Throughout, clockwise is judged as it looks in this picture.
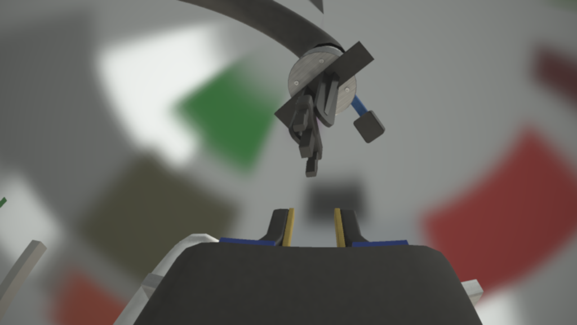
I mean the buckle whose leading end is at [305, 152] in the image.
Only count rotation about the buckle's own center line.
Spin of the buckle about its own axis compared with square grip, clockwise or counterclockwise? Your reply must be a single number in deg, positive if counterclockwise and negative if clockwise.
-30
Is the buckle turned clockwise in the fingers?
Yes
